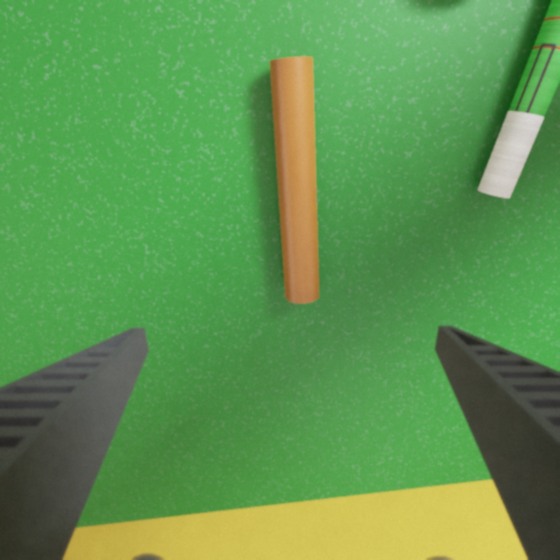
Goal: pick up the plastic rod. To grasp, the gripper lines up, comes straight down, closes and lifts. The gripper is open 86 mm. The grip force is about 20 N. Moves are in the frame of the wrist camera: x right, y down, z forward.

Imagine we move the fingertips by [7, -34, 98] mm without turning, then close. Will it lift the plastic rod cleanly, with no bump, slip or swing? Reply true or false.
false
